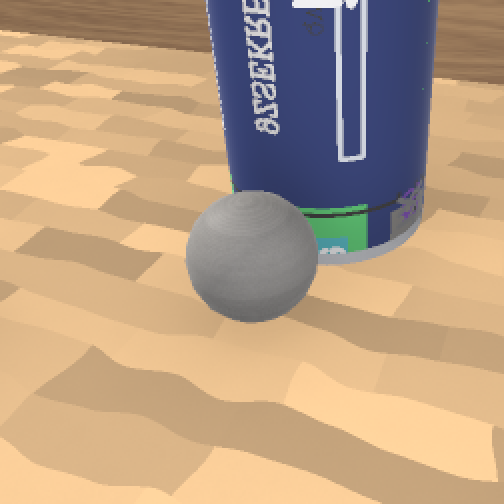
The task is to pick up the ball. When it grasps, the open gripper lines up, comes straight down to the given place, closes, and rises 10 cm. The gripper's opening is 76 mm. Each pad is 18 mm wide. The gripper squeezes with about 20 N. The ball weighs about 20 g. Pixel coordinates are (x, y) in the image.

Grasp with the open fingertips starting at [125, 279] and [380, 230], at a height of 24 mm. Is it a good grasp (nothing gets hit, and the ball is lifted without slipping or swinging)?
Yes
